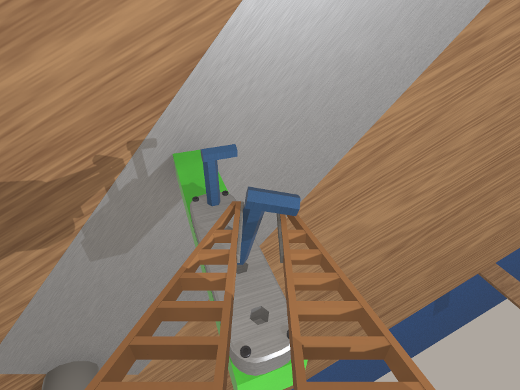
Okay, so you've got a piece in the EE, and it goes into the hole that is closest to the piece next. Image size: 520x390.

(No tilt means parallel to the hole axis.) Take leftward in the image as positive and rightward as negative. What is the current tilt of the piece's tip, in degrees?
10°
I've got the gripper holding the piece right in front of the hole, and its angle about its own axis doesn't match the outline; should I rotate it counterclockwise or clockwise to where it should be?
Rotate it 21° counterclockwise.
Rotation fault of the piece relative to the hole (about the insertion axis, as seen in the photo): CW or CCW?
CW
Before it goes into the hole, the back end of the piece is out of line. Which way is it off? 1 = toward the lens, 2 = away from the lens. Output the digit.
1
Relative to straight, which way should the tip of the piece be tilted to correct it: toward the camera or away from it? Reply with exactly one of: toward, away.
toward
